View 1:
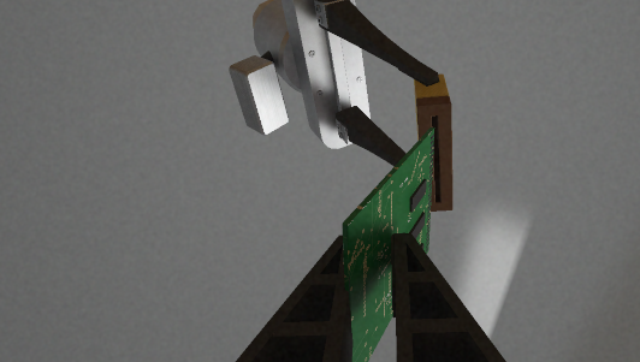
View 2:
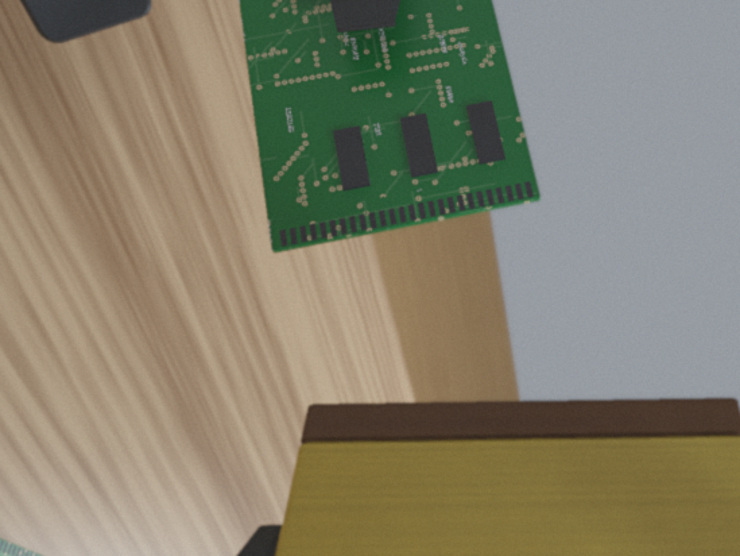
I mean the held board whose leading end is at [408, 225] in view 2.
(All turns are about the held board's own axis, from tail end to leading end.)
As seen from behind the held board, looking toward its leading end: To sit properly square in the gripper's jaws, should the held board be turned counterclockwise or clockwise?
counterclockwise
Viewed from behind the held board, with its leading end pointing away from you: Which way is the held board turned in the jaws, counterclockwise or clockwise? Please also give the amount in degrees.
2° clockwise
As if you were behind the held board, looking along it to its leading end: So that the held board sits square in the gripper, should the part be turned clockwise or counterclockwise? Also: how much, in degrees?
2° counterclockwise
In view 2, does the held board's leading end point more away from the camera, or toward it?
toward
